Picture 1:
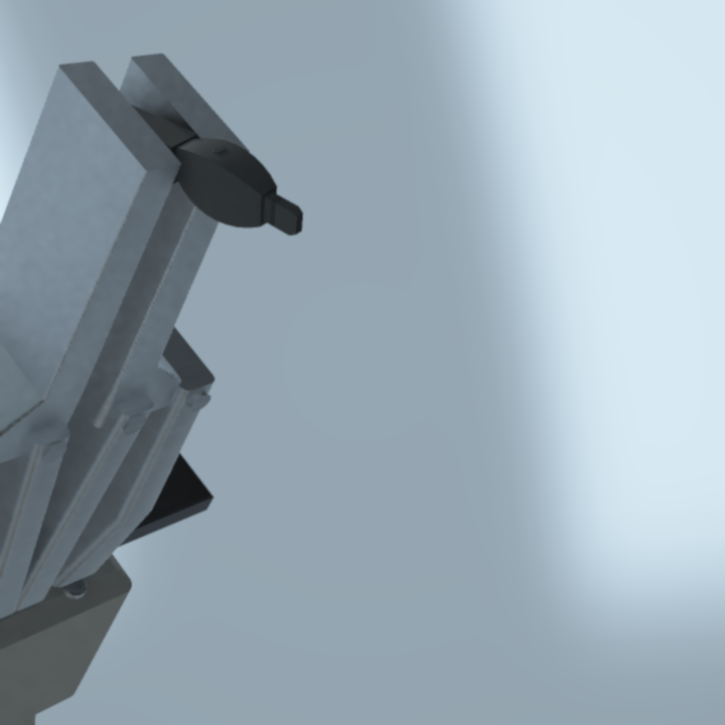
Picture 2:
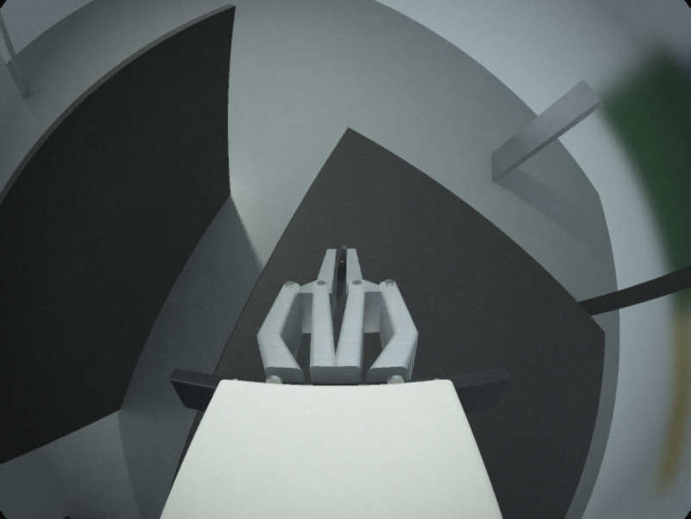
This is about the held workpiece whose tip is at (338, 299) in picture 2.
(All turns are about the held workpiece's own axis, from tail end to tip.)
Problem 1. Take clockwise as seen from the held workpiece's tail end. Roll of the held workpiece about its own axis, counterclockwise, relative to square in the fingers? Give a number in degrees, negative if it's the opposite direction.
-12
